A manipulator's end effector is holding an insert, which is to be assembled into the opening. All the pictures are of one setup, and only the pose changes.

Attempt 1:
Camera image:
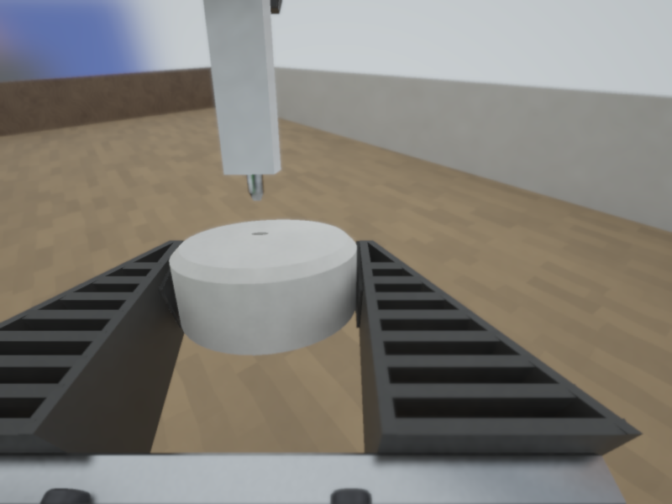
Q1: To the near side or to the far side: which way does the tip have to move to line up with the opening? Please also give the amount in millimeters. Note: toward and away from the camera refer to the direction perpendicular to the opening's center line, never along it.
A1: 0.0 mm
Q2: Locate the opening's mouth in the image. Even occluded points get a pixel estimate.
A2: x=260, y=233

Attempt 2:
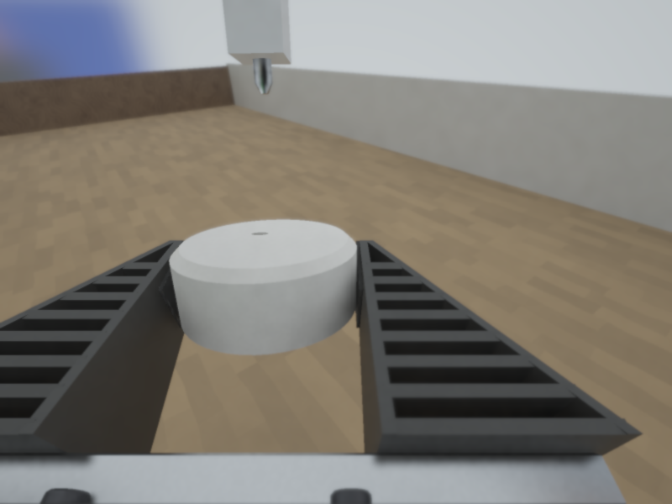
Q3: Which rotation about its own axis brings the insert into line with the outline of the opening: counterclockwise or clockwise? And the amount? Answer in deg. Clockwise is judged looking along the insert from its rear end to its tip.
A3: 3° counterclockwise
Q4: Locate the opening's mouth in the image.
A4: x=260, y=233

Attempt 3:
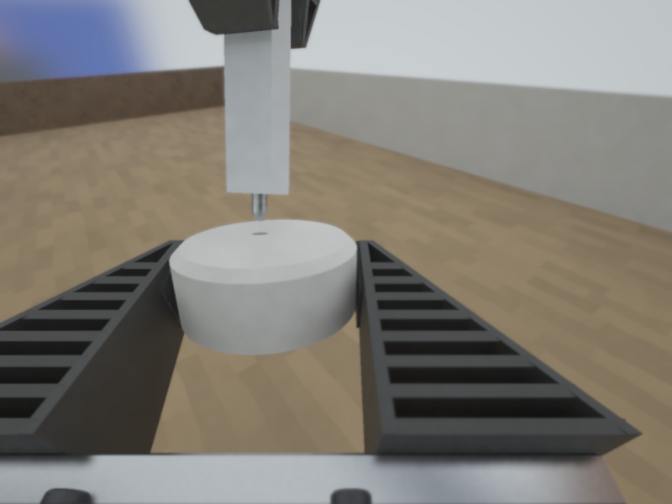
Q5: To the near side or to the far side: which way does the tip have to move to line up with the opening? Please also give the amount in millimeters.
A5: 0.0 mm
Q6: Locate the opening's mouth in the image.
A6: x=260, y=233

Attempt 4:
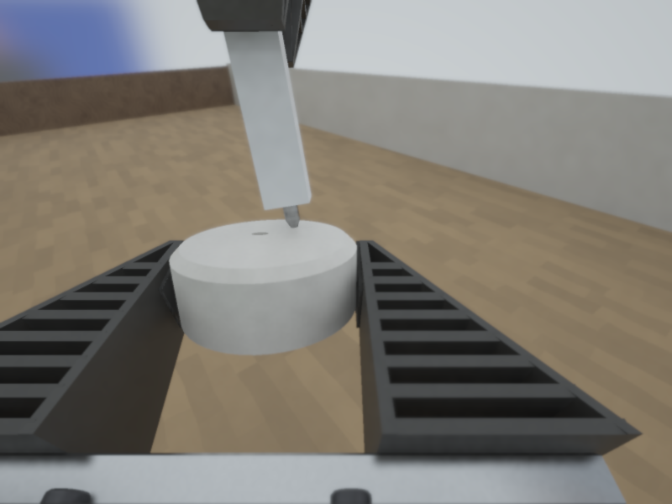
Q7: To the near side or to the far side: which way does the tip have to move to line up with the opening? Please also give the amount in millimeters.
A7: 3.0 mm to the near side
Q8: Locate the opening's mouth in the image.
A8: x=260, y=233

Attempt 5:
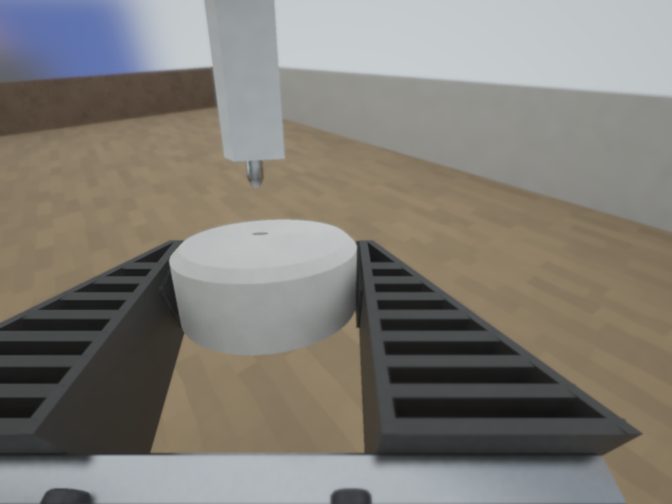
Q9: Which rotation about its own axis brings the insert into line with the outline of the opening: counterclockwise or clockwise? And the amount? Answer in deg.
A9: 26° clockwise
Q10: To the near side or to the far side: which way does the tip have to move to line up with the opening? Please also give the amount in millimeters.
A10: 1.0 mm to the far side
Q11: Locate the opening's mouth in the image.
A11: x=260, y=233
